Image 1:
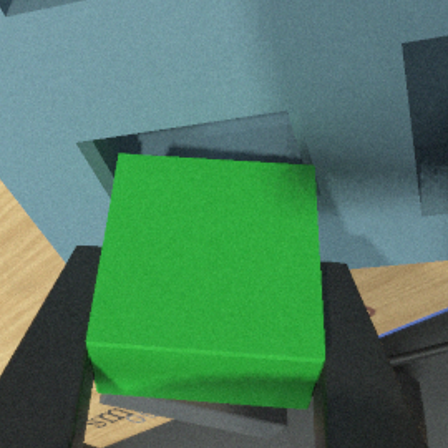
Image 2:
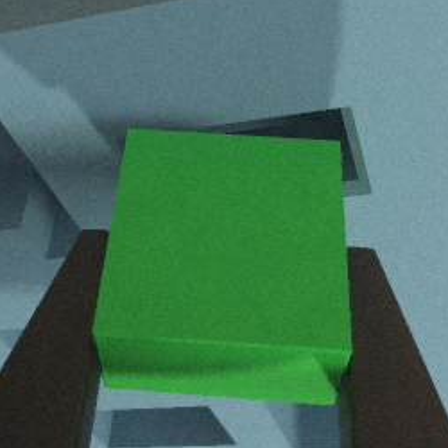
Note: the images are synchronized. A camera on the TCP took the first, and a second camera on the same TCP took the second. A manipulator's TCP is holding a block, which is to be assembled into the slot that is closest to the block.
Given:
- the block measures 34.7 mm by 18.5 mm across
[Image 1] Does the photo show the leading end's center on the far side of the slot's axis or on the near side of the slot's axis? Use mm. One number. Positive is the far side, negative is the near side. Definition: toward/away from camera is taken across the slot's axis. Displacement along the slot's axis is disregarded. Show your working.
Image 1: leading end at (214, 189), slot at (201, 169)
Image 2: leading end at (231, 167), slot at (246, 167)
Let g be the gap along the axis, d the offset away from image 1's camera, and s the offset to the right in image 1
s ≈ 2.7 mm
In image 1 it looks 3.5 mm out along the axis: 0.78 g + 0.62 d - 0.01 s = 3.5
In image 2 it looks 0.1 mm out along the axis: 0.8 g - 0.61 d - 0.02 s = 0.1
Solving: g = 2.3 mm, d = 2.8 mm
So: 2.8
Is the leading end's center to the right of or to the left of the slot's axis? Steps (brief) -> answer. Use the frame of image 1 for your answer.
Leading end at (214, 189), slot at (201, 169)
Gap along the axis ≈ 2.3 mm
Pushed straight in, it lands at (214, 179)
Its miss has a component of 14.5 px right
Scale that way ≈ 5.34 px/mm
Offset = 14.5 / 5.34 = 2.7 mm
So: Right
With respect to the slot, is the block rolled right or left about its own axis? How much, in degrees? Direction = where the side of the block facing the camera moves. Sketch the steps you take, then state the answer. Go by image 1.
Across its leading end, its midline runs from (124, 183) to (305, 194)
Matched to the slot, that would run from (129, 199) to (304, 177)
So it's rolled about 17° right
So: Right, 17 degrees
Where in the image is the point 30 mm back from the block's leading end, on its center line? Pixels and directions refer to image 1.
(205, 339)
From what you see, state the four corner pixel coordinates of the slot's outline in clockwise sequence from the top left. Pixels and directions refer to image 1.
(89, 148), (287, 118), (308, 190), (128, 212)
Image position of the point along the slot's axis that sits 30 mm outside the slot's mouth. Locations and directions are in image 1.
(189, 316)
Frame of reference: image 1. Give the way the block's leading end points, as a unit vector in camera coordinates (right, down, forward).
[0.08, -0.75, 0.66]
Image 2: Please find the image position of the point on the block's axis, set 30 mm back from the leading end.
(221, 329)
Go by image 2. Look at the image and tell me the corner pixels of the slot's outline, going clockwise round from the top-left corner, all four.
(130, 145), (340, 116), (359, 188), (167, 210)
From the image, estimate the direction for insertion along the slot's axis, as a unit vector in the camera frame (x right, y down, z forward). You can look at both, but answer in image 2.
[0.08, -0.75, 0.66]
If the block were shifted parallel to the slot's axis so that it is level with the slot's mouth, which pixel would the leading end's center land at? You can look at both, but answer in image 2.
(232, 156)
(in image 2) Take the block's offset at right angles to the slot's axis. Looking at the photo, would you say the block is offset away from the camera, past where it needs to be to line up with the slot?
No
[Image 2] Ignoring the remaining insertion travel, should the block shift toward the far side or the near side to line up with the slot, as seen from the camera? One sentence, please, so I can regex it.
It should shift toward the far side.
